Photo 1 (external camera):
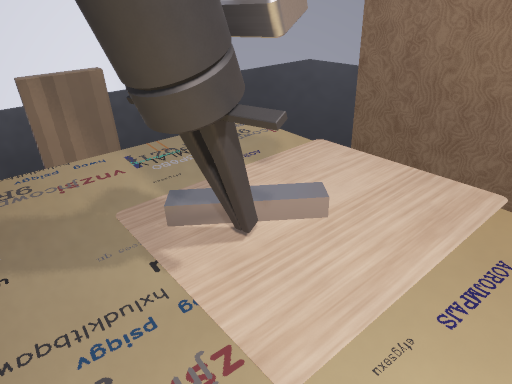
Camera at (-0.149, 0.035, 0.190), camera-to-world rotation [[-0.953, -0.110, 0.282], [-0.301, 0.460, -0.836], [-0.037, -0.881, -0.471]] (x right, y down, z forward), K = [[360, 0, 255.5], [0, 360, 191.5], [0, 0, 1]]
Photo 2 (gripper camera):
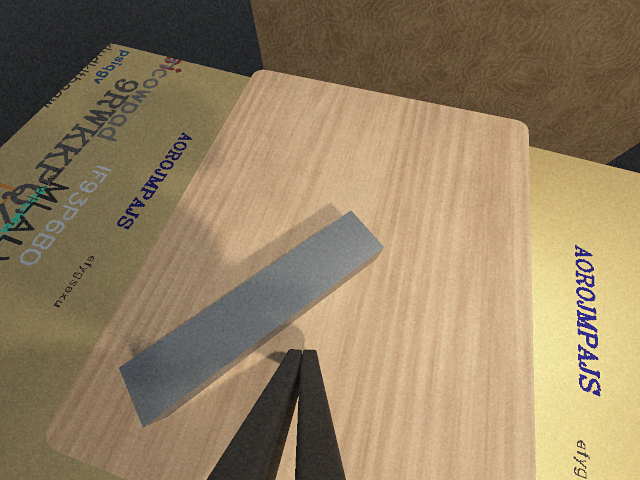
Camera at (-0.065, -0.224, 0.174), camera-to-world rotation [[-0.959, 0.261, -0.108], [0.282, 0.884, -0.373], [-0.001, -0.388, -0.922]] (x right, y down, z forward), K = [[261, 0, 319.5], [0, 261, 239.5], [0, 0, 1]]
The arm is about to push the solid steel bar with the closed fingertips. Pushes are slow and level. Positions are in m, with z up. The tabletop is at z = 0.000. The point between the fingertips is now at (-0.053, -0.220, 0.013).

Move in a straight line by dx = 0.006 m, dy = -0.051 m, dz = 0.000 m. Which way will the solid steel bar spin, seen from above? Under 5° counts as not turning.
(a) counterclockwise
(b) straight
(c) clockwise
a

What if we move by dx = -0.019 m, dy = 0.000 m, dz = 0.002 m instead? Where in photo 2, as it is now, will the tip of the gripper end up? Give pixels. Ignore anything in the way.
(334, 353)

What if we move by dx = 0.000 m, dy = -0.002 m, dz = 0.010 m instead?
(299, 361)

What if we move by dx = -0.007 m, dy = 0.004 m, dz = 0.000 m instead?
(316, 368)

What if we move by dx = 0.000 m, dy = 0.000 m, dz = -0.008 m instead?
(303, 363)

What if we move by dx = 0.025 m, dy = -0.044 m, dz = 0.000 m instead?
(243, 300)
